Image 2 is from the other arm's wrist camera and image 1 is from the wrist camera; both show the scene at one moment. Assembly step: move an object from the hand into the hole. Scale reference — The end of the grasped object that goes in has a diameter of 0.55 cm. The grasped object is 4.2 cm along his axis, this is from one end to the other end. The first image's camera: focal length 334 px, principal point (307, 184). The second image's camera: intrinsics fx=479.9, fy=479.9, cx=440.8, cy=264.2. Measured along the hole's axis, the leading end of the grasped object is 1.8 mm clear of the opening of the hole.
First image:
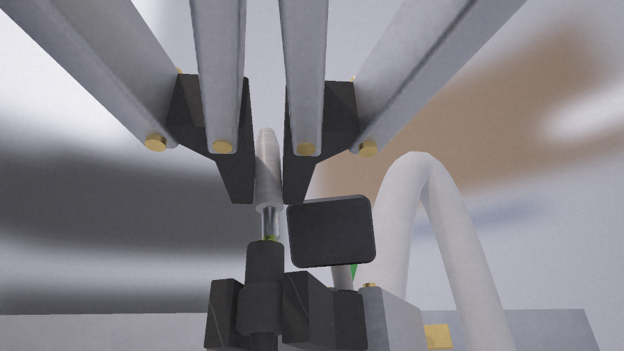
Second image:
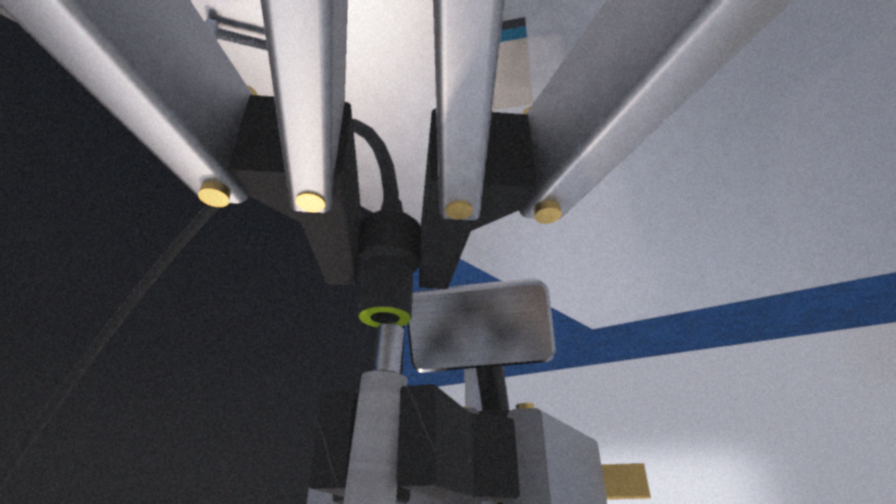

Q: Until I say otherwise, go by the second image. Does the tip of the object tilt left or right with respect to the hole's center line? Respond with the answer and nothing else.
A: Right
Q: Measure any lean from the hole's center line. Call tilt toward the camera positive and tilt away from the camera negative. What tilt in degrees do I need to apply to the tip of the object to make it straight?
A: -2°
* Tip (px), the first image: (271, 241)
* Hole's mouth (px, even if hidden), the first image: (265, 246)
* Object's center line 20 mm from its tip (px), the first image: (268, 184)
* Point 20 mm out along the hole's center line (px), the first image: (268, 188)
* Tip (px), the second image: (391, 325)
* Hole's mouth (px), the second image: (385, 317)
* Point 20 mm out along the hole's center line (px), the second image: (378, 415)
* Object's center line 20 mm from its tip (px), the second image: (379, 425)
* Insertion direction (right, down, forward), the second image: [0.00, -0.86, 0.50]
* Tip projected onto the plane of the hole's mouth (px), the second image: (391, 317)
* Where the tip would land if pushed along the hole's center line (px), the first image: (270, 246)
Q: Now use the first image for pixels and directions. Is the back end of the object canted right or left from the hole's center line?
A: Left
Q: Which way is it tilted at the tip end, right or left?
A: right
